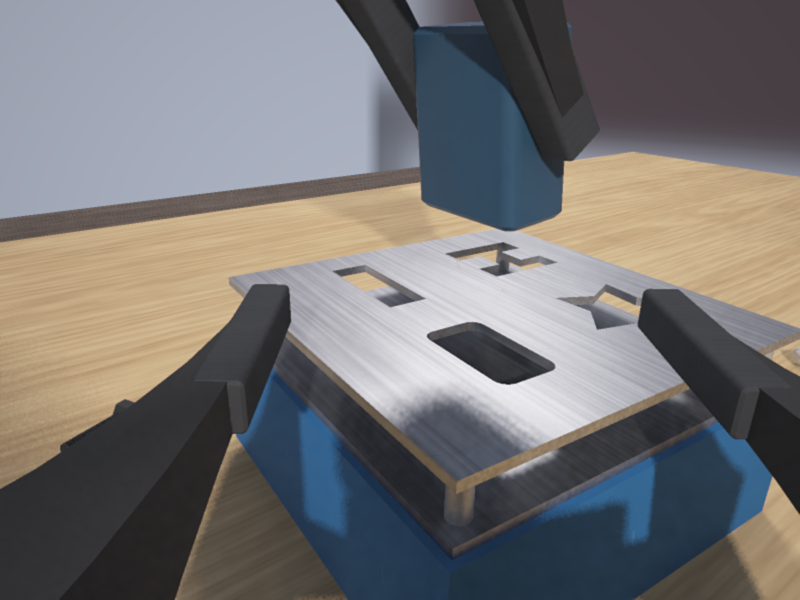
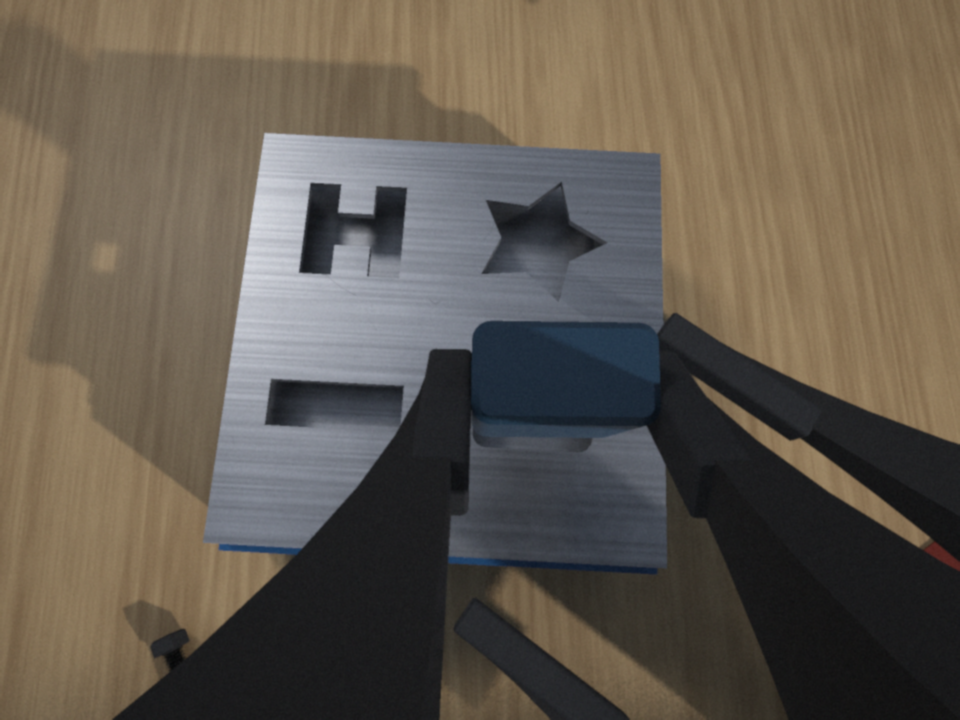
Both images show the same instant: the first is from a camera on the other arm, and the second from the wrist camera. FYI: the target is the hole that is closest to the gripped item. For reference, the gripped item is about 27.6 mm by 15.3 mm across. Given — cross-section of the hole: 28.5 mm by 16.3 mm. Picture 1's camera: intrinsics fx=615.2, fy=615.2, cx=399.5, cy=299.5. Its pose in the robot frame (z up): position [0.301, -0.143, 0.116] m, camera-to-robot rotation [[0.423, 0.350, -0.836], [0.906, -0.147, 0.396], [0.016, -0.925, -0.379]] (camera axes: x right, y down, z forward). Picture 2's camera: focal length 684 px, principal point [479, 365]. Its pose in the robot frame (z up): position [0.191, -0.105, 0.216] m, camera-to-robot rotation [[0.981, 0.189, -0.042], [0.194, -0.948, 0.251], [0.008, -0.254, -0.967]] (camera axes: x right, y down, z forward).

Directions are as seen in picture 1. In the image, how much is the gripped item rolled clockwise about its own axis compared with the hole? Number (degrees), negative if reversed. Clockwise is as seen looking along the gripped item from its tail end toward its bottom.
-2
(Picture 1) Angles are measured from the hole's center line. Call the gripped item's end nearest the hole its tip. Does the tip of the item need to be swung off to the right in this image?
No.
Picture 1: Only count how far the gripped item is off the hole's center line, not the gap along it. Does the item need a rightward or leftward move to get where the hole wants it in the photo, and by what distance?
Rightward, 2.2 mm
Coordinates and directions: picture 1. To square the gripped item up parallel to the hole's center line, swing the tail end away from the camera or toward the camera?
Away
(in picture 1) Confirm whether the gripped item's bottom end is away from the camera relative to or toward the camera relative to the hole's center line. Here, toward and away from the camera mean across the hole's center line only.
Toward
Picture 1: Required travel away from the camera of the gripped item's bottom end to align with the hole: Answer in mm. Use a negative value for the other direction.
1.1
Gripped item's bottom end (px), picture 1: [487, 210]
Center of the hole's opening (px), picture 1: [488, 350]
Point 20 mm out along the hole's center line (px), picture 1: [494, 264]
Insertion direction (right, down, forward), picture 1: [-0.02, 0.93, 0.38]
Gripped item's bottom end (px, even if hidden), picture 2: [542, 398]
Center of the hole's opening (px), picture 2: [533, 415]
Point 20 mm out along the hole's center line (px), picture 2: [540, 398]
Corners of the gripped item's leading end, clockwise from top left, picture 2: [478, 364], [607, 365], [608, 432], [477, 430]
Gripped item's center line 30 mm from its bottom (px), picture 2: [563, 375]
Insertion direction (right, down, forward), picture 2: [-0.01, 0.25, 0.97]
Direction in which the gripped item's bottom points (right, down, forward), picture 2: [-0.01, 0.16, 0.99]
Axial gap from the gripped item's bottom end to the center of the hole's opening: 31.6 mm
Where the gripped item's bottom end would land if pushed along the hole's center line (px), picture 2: [530, 425]
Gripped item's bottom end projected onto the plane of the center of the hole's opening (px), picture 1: [477, 351]
